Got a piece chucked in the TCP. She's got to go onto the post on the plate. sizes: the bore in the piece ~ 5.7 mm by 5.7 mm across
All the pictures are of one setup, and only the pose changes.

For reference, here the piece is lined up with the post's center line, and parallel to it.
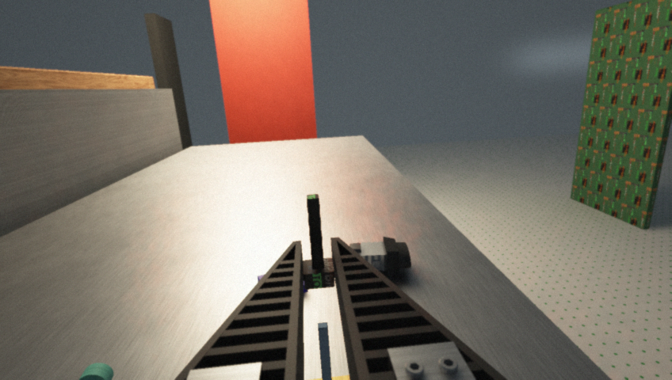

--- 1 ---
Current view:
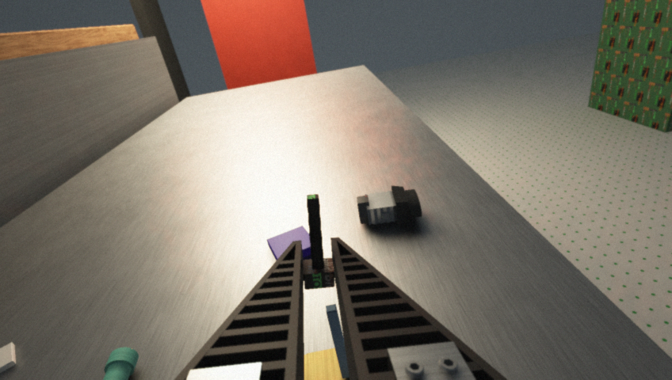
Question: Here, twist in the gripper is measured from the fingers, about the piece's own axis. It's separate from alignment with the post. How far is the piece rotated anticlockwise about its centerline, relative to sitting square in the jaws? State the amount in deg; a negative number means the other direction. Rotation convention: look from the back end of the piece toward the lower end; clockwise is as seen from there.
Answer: 0.0

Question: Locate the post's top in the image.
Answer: (331, 307)

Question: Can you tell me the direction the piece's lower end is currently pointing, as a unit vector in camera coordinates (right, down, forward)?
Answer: [0.06, 0.96, 0.28]

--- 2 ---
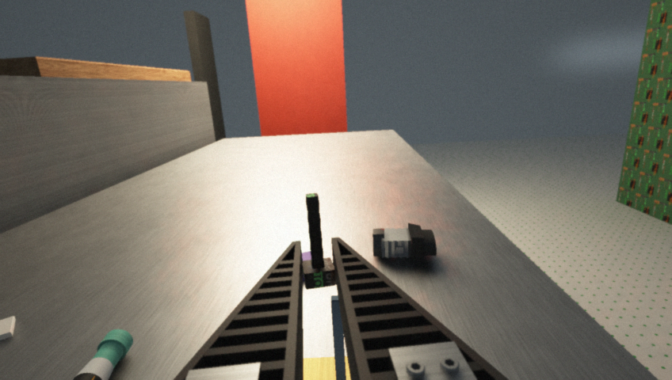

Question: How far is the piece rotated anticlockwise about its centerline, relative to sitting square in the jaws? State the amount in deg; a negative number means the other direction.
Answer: 4.6

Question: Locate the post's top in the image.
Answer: (336, 297)

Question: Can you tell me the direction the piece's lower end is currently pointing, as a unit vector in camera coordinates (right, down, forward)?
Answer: [0.07, 0.97, 0.24]

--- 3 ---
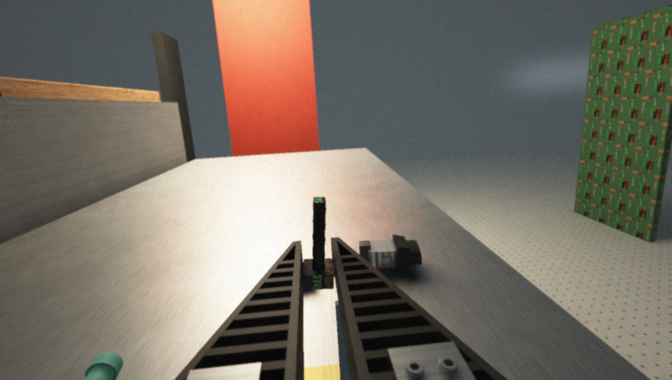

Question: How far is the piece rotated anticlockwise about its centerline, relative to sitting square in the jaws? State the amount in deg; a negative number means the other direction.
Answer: -0.3

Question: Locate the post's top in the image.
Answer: (340, 302)

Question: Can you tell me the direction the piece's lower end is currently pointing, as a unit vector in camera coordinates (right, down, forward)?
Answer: [-0.03, 0.93, 0.36]

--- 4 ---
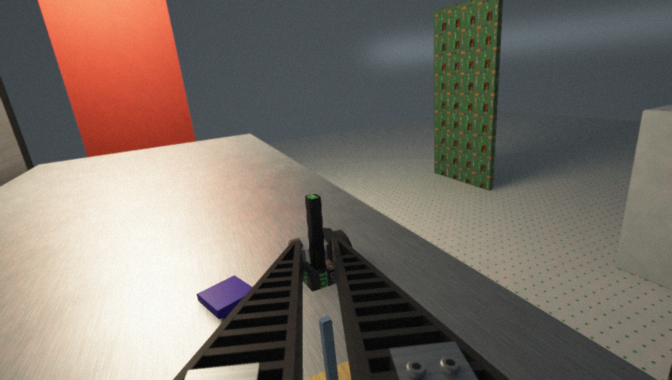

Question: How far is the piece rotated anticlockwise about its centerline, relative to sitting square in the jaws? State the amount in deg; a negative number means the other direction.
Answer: 23.4

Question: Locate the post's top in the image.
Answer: (325, 318)

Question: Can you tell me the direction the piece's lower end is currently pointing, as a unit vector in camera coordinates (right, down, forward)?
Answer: [0.06, 0.96, 0.28]
